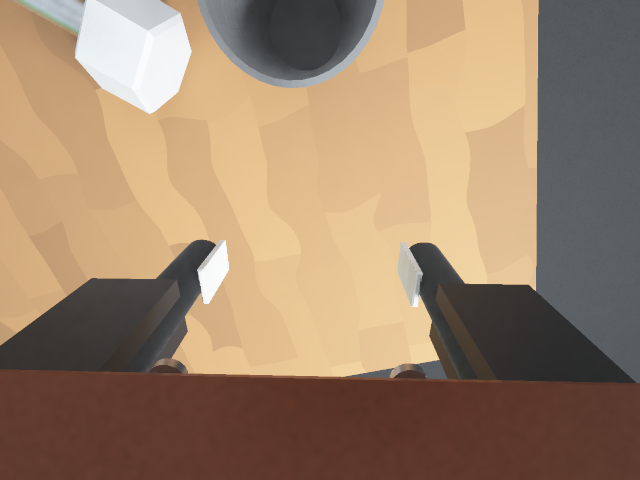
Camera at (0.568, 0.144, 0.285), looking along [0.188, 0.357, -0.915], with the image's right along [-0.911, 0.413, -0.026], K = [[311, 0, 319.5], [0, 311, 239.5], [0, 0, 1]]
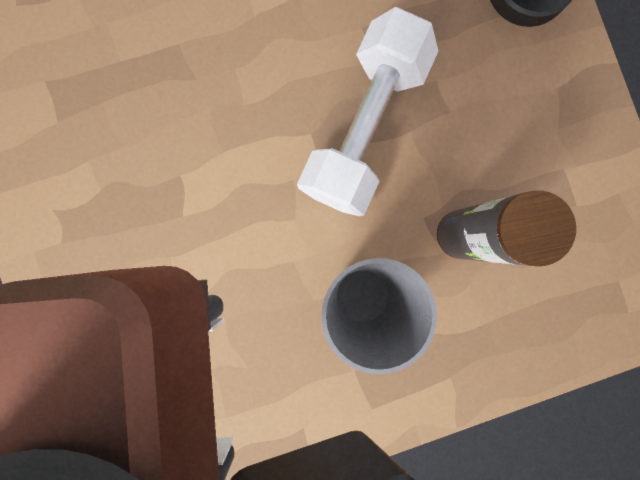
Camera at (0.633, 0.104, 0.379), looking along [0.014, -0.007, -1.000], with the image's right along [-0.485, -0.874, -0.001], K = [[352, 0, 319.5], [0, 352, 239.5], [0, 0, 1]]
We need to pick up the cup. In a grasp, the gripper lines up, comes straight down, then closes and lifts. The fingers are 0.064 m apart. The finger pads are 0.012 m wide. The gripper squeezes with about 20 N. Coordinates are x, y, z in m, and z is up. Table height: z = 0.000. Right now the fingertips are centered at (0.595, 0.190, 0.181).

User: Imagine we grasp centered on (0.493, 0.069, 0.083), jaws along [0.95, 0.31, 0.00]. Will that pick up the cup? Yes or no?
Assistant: No
